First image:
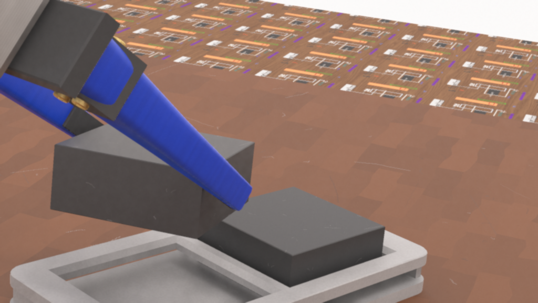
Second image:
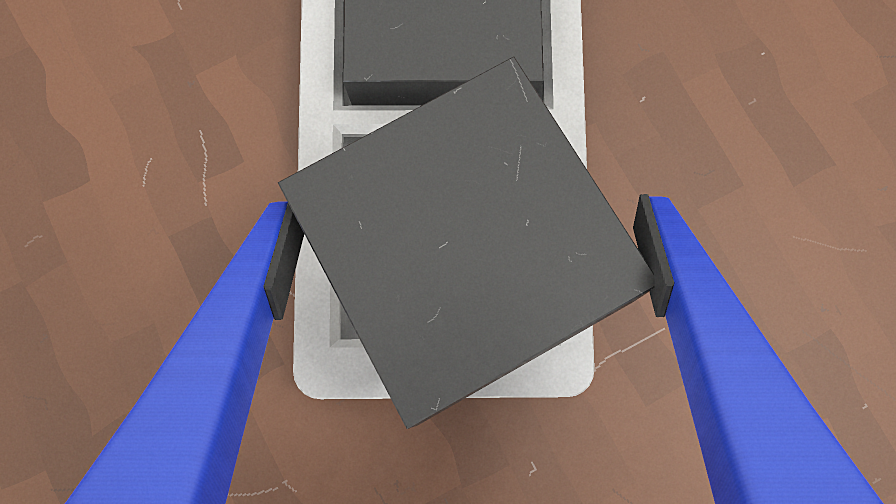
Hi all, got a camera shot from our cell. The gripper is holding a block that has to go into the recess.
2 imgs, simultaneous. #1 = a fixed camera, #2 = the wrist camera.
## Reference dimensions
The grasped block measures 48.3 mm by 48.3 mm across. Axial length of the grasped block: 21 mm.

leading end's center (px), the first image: [153, 205]
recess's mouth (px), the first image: [165, 280]
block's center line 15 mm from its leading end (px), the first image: [157, 160]
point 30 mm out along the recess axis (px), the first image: [170, 196]
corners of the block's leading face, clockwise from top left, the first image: [50, 209], [116, 176], [248, 202], [197, 239]
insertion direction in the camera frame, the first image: [-0.08, 0.95, 0.32]
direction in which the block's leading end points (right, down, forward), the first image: [-0.11, 0.97, 0.23]
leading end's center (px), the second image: [465, 257]
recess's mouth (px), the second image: [444, 232]
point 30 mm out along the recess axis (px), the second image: [444, 207]
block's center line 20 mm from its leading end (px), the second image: [463, 232]
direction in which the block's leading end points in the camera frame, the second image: [0.04, 0.22, 0.97]
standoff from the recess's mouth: 30.4 mm
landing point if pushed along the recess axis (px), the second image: [461, 273]
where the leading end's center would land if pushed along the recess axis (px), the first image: [148, 291]
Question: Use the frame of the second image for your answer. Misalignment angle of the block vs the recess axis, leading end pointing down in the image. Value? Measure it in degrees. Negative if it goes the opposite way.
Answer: 5
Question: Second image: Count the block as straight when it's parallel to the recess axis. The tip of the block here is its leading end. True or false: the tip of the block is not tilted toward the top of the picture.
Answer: True
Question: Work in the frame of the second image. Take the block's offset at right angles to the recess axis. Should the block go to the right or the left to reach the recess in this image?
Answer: The left
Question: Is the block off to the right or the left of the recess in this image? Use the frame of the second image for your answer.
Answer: The right
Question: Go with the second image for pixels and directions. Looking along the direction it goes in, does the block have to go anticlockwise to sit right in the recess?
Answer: No
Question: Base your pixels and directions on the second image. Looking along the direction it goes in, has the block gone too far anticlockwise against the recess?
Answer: Yes
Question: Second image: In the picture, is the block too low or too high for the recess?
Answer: It's too low in the picture.
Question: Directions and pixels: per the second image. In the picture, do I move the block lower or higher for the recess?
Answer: Move it higher in the picture.
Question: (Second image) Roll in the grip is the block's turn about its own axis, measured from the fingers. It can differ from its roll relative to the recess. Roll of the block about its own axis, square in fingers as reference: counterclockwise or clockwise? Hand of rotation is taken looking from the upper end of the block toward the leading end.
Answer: counterclockwise
